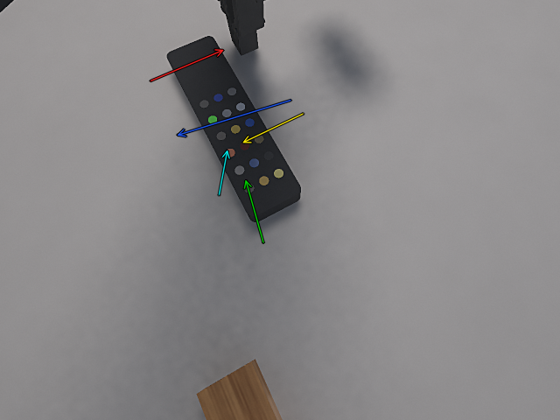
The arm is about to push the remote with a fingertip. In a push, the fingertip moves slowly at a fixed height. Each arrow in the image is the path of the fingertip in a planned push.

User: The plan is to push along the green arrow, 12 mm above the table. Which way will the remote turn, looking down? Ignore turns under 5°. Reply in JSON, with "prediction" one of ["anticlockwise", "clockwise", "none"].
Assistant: {"prediction": "none"}
